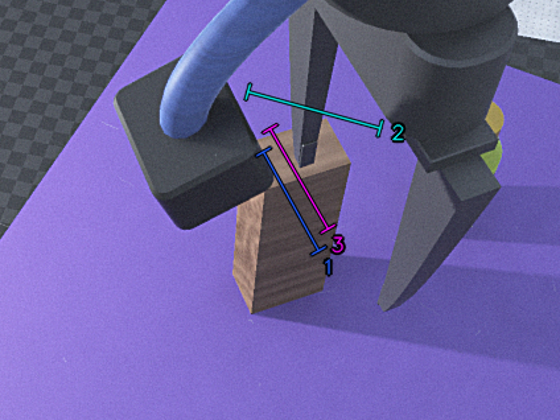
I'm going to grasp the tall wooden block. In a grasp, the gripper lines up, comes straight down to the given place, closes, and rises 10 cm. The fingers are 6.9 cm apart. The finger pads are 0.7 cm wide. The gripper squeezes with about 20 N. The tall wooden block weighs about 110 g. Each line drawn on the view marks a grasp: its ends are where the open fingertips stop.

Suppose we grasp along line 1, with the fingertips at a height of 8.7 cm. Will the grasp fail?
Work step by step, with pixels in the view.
Open fingertips: (263, 151) and (318, 250)
Way in: clear.
The fingers overlap it by 4.2 cm from their tips.
Width at the pads: 2.9 cm
Once gripped, the pads press on it head-on.
Weight: about 110 g
Center of mass: (285, 223), 0.1 cm horizontally from the middle of where it's gripped
The pads can hold that.
Answer: No.
